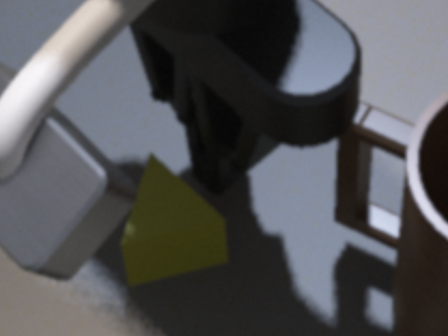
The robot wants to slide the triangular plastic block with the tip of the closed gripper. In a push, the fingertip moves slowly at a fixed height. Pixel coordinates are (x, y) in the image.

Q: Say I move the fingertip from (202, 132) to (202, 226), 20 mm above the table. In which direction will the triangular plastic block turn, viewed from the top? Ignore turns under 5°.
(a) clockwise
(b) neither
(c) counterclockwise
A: a
